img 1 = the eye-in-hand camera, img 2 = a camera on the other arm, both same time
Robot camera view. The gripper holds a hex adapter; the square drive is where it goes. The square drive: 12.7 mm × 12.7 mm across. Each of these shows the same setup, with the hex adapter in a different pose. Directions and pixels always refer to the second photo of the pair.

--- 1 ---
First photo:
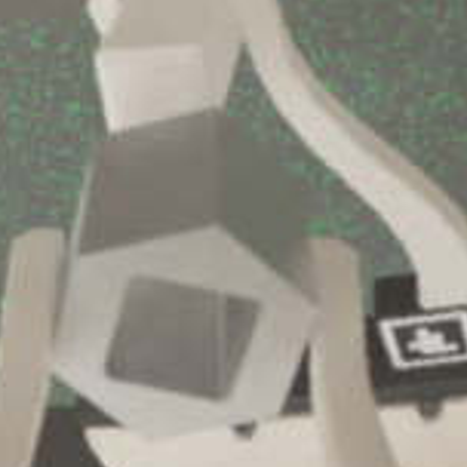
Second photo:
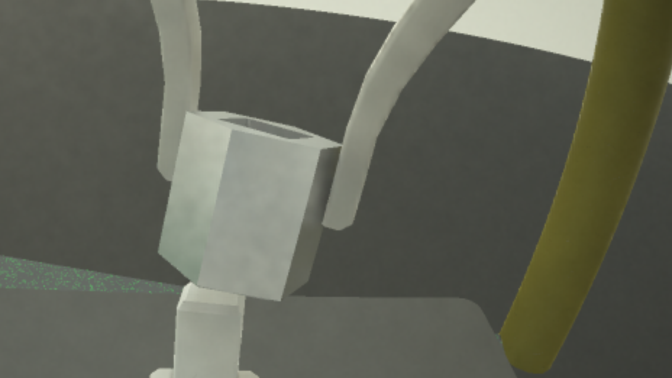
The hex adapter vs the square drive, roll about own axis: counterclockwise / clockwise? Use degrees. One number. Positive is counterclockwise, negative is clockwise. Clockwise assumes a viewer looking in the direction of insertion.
-23
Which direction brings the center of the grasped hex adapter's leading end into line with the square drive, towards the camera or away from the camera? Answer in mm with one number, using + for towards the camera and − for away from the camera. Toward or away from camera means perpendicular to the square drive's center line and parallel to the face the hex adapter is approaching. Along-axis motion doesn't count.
-9.6
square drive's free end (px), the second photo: [213, 293]
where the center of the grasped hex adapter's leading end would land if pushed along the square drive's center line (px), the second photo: [229, 315]
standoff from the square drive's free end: 8.9 mm

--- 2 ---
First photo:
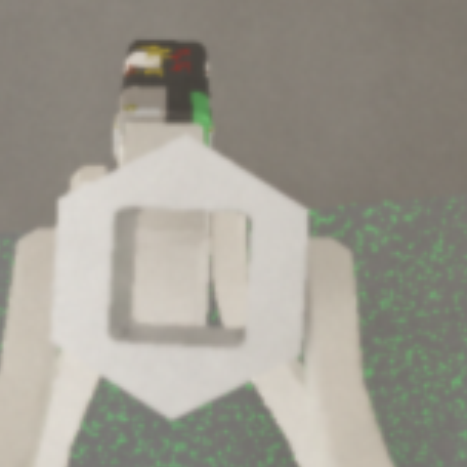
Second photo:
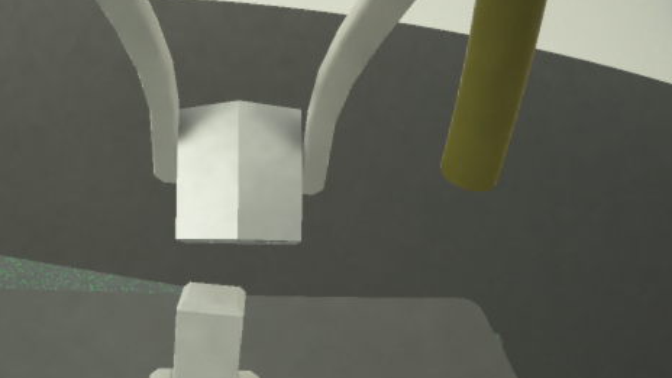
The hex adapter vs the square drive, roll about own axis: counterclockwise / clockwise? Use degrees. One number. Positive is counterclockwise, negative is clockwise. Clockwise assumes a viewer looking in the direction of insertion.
0
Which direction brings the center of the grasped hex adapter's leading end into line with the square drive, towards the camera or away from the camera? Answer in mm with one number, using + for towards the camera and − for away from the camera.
5.4
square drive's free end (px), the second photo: [213, 293]
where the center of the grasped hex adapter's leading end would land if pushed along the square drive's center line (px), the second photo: [235, 285]
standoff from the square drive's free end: 9.1 mm

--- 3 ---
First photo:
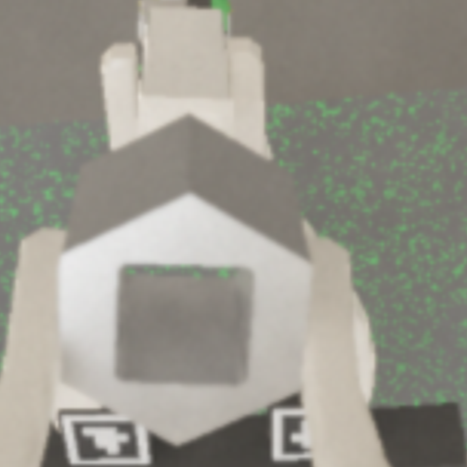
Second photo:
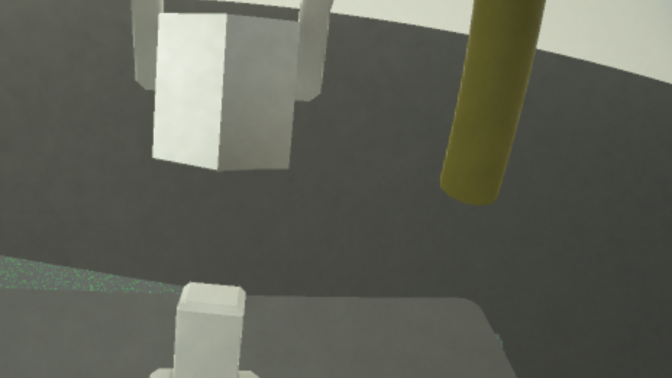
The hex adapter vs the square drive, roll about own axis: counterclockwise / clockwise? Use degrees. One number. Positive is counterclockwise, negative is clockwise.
0
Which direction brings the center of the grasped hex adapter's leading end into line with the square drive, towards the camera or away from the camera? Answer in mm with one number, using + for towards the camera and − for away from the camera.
0.0
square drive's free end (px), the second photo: [213, 293]
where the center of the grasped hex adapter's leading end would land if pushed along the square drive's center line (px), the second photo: [213, 293]
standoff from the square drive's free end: 26.8 mm
